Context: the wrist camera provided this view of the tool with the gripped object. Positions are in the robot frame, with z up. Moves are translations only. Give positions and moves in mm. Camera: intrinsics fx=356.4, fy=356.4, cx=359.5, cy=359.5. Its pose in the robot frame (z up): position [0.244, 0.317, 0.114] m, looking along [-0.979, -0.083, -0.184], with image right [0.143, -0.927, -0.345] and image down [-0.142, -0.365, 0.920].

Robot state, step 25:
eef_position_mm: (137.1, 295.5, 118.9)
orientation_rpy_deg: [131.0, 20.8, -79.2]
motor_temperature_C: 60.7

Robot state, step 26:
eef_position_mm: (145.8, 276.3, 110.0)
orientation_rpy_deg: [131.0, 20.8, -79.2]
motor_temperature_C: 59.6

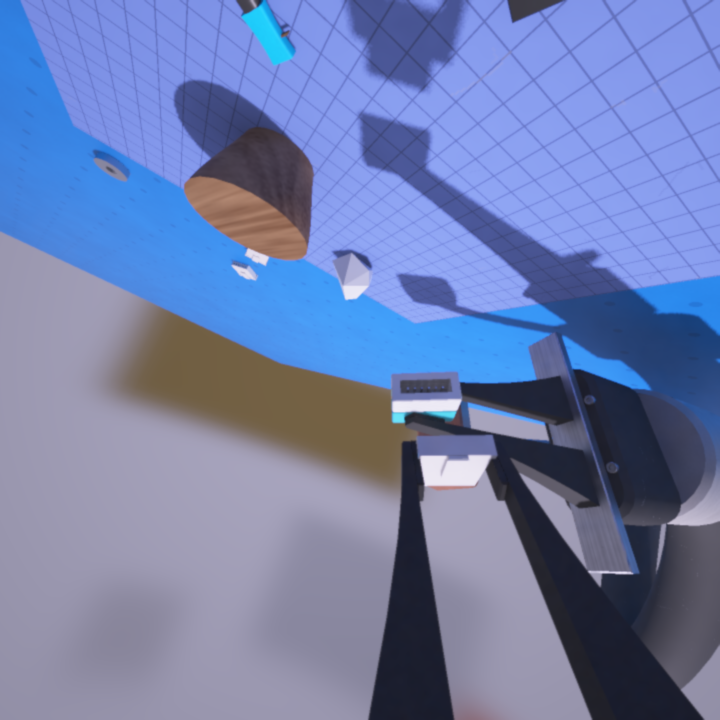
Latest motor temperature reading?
59.6 C
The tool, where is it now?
(145.8, 276.3, 110.0)
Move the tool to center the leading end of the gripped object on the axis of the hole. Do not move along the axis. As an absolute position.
(133.8, 287.2, 81.6)
